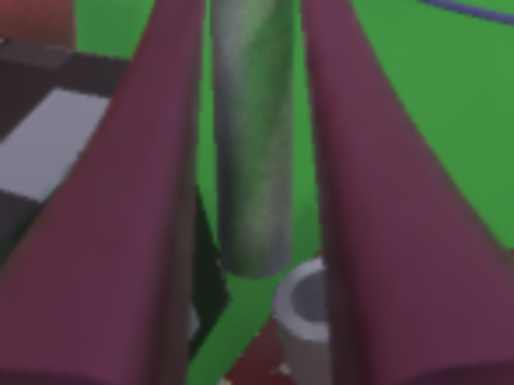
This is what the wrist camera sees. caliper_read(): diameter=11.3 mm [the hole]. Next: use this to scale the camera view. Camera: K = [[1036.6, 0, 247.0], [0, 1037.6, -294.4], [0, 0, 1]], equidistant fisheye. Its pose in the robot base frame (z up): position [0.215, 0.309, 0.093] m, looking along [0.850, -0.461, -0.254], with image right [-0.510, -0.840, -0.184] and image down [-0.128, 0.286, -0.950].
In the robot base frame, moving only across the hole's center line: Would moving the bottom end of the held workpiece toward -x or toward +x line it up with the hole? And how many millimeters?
-x, 13 mm
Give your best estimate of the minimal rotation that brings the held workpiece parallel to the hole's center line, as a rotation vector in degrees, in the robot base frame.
[-10, 3, 0]
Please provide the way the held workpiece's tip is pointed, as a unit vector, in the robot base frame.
[0.05, 0.17, -0.98]
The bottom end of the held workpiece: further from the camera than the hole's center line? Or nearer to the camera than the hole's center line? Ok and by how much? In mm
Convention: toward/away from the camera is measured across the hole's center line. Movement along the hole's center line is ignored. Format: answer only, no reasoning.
Further, 10 mm
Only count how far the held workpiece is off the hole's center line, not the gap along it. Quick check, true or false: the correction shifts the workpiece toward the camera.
True
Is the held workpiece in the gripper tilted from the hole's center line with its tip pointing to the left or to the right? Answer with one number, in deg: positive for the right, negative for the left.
-10
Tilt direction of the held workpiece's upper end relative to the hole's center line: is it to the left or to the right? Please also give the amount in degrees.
Right, 10°
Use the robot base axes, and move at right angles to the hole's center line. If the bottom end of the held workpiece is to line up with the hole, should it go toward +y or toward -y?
-y
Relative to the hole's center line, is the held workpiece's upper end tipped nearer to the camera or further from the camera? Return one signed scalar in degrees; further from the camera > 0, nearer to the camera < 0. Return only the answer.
+1
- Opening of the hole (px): (329, 295)
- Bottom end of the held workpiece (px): (255, 254)
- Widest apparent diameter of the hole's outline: 80 px
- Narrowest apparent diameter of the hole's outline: 55 px
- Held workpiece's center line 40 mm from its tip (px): (252, 28)
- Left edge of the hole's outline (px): (290, 304)
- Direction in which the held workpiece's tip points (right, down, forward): [0.01, 0.98, 0.21]
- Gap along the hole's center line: 2 mm
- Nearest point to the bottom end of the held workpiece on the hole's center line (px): (327, 286)
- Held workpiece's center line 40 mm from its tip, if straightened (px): (198, 40)
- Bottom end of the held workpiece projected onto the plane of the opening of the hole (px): (257, 263)
